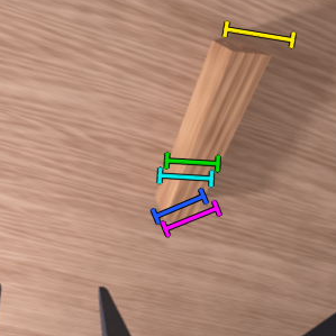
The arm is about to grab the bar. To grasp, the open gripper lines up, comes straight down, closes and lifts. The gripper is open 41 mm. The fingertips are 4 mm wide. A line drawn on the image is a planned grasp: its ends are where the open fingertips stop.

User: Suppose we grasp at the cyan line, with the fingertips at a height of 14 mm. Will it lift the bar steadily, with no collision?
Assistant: Yes.
